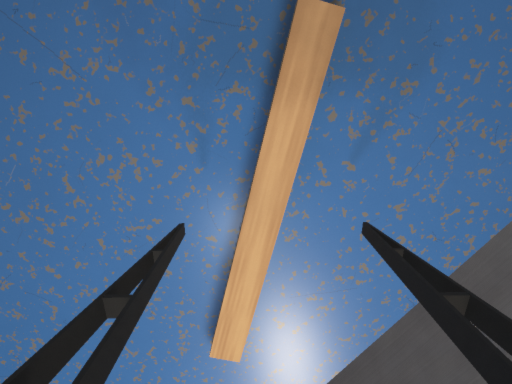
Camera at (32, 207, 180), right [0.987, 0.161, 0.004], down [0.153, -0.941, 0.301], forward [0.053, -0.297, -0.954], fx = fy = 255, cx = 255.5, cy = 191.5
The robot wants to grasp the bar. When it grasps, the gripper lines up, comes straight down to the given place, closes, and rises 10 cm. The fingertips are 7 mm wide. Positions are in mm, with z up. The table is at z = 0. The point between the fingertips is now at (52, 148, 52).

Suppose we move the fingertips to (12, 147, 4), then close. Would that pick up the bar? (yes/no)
no

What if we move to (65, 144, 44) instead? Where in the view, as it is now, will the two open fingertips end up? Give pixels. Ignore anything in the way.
(209, 232) and (375, 231)

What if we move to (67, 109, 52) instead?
(204, 291) and (367, 290)

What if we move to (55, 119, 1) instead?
(202, 234) and (328, 234)

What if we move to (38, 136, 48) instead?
(160, 241) and (329, 240)
